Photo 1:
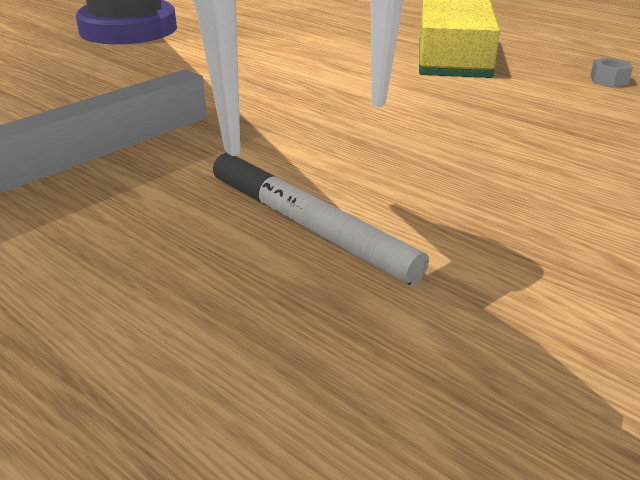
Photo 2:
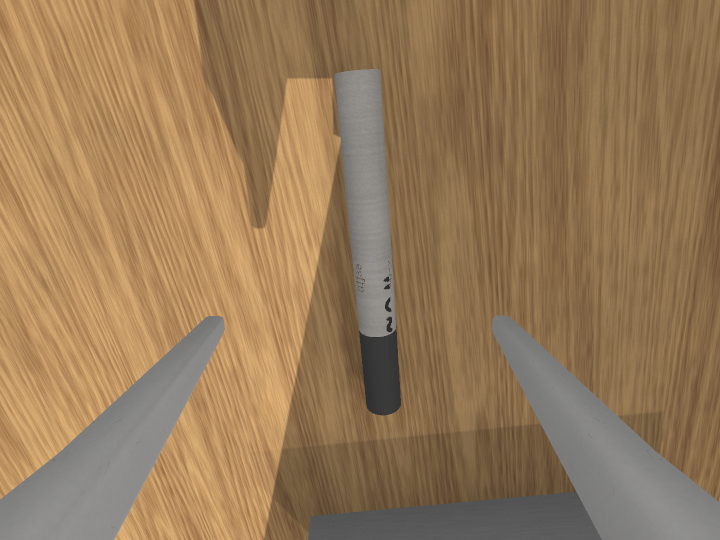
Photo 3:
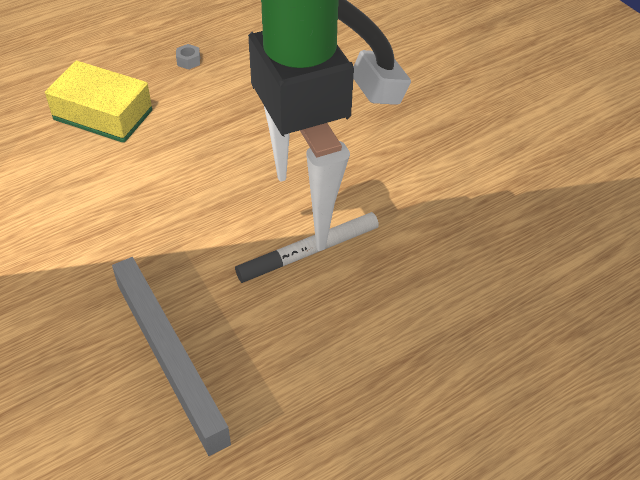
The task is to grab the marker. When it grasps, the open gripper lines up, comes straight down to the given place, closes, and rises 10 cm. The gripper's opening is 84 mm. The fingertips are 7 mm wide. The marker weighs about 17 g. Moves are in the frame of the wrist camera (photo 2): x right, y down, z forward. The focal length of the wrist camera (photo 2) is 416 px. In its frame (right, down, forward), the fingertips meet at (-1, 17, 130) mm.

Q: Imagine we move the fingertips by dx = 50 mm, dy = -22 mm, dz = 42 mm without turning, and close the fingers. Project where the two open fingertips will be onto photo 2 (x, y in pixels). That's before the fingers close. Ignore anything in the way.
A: (378, 257) and (580, 257)

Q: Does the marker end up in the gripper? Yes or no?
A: No
